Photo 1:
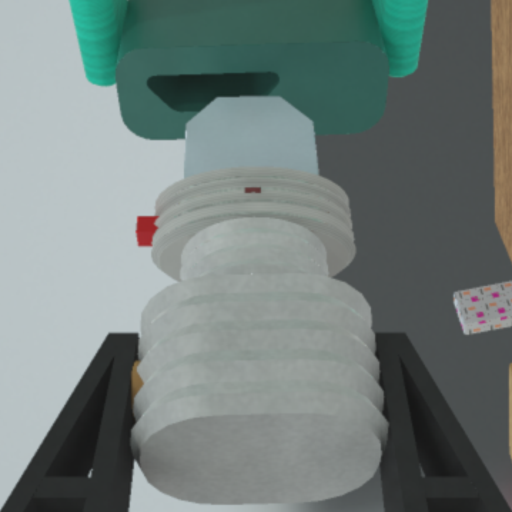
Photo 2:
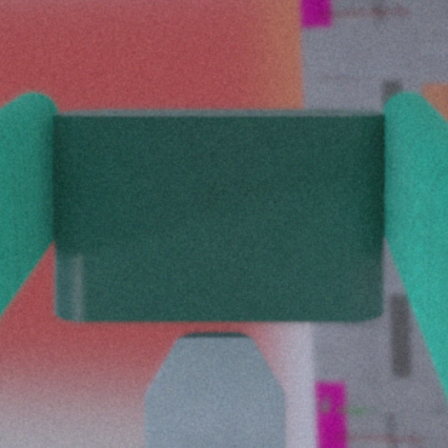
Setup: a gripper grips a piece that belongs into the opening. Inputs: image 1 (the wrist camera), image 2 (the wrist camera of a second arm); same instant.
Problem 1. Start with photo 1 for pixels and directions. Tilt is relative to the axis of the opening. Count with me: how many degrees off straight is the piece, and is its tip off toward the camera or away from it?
4 degrees, toward the camera.
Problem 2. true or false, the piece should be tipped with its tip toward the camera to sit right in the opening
false
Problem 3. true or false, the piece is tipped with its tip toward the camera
true
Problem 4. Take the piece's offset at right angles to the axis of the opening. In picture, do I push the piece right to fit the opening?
No
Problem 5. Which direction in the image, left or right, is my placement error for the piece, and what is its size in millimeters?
Right, 5.7 mm
